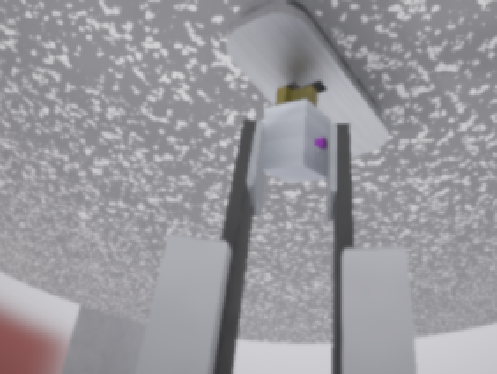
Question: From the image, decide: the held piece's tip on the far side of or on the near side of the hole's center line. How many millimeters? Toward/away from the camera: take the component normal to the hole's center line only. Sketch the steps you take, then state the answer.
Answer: Tip at (300, 91), hole at (308, 91)
Gap along the axis ≈ 3.9 mm
Pushed straight in, it lands at (300, 83)
Its miss has a component of 7.2 px to the near side
Scale that way ≈ 1.92 px/mm
Offset = 7.2 / 1.92 = 3.8 mm
Final answer: 3.8 mm to the near side

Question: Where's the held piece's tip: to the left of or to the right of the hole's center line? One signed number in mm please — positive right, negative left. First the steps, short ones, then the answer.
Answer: Tip at (300, 91), hole at (308, 91)
Gap along the axis ≈ 3.9 mm
Pushed straight in, it lands at (300, 83)
Its miss has a component of 7.9 px left
Scale that way ≈ 2.81 px/mm
Offset = 7.9 / 2.81 = 2.8 mm
Final answer: -2.8

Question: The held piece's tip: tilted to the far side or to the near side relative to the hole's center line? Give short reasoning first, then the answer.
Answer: If it were straight, the held piece would be seen about 47° from end-on
It's seen about 61° from end-on
Its rear end leans 61 - 47 = 14° to the far side, so its tip points to the near side
Final answer: Near side

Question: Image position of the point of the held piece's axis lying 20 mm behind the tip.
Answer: (297, 144)

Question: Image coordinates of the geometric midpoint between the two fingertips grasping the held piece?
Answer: (296, 142)

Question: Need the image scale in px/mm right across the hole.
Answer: 2.8

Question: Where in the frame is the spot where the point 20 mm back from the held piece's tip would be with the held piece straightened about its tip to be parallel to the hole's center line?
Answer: (298, 137)
